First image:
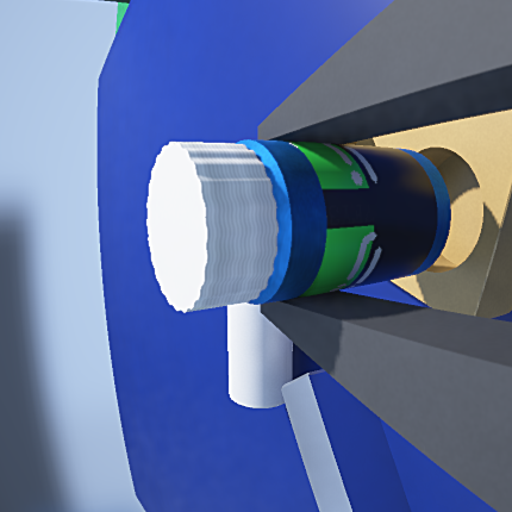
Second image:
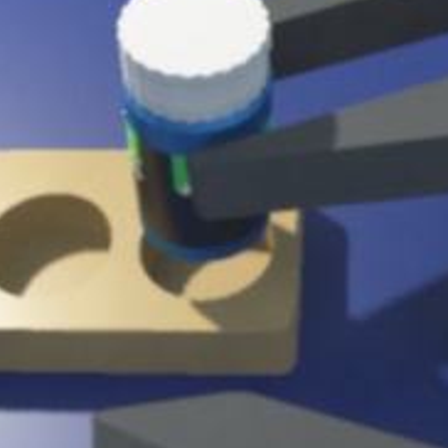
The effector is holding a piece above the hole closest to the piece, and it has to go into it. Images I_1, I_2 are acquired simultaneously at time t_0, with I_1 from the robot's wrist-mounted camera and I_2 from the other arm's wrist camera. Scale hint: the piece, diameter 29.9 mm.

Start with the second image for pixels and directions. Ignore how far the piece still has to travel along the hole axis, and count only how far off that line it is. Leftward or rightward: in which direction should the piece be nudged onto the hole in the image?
Leftward

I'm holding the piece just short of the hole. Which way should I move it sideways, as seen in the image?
Left.

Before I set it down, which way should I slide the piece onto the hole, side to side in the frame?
Left

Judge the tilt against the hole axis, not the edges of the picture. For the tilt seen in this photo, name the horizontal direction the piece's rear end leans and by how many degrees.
Right, 4°
